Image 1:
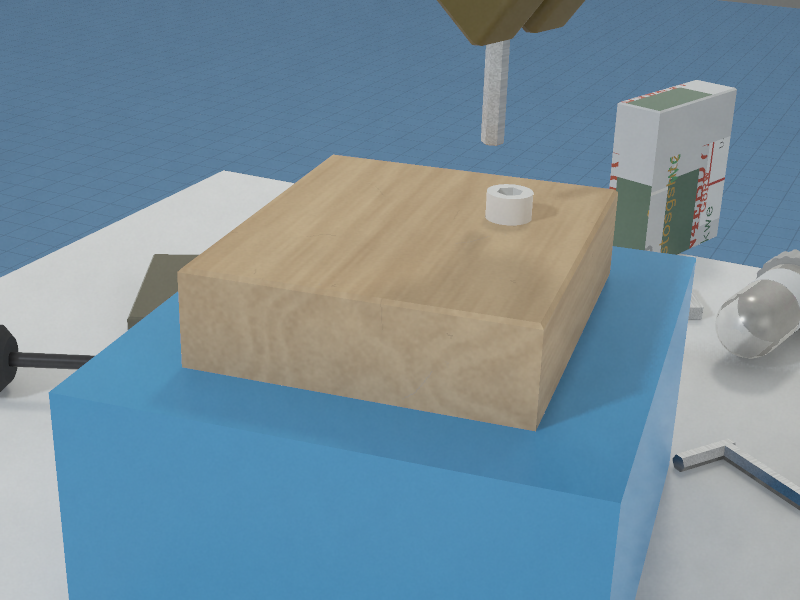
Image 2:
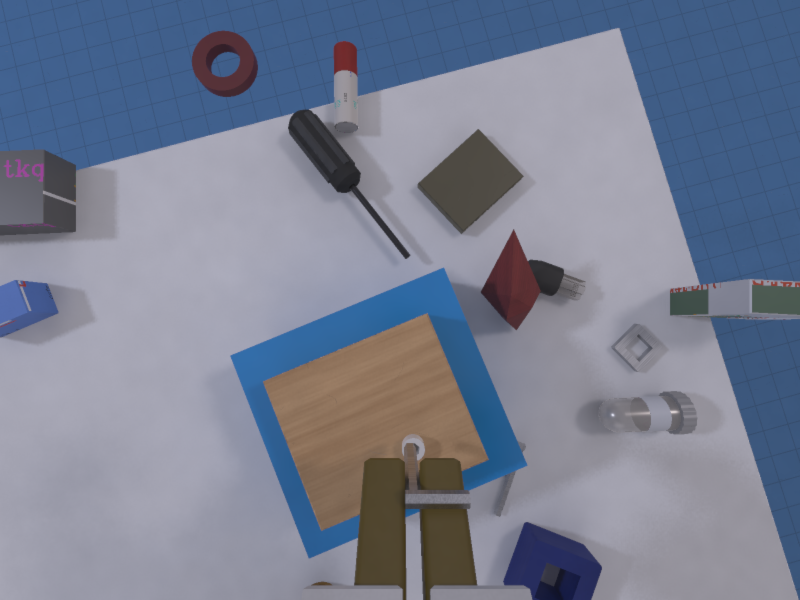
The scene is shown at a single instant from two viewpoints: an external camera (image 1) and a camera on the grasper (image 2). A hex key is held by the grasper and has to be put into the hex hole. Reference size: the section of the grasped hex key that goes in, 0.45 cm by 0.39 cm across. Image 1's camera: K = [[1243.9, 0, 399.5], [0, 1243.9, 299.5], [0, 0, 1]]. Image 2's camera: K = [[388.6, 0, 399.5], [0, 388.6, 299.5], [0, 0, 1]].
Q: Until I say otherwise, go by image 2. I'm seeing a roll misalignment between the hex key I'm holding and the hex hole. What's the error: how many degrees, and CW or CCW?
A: 22° CW

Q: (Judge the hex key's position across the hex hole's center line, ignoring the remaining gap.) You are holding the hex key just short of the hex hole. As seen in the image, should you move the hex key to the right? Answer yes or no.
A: Yes

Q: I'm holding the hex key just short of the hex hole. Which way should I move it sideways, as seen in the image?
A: Right.

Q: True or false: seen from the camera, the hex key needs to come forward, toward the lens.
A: False

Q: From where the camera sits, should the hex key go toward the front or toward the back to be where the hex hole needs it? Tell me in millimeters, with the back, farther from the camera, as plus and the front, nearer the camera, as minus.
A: +4 mm

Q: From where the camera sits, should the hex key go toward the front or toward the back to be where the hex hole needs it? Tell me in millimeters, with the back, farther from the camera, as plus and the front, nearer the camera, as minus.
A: +4 mm
